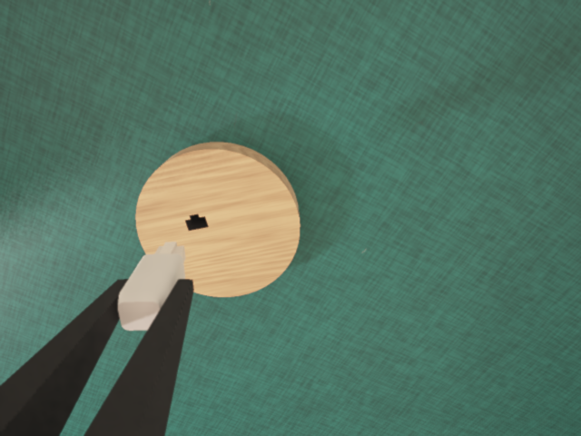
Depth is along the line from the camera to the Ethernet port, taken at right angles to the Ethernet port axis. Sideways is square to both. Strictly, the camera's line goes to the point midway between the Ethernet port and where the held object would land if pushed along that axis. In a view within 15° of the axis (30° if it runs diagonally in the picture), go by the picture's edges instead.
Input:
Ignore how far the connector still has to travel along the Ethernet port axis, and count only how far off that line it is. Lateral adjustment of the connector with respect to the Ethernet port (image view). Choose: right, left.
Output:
Right

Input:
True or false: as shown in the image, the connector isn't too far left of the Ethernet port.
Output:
False

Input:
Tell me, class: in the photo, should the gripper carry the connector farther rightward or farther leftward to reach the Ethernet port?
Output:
It should carry it farther rightward.

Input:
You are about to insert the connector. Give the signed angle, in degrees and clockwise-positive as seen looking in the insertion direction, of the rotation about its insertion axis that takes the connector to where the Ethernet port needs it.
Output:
-12°

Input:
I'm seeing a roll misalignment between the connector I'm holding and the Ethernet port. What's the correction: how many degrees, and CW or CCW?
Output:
12° CCW

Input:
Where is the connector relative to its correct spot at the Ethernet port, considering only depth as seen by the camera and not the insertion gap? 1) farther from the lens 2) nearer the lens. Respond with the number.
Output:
2

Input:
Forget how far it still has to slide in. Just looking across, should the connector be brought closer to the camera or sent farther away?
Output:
farther away

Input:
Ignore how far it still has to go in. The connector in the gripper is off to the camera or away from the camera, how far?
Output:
To the camera, 1.1 mm.

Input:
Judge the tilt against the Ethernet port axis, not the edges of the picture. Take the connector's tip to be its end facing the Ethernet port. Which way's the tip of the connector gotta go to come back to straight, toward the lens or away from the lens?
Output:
Toward
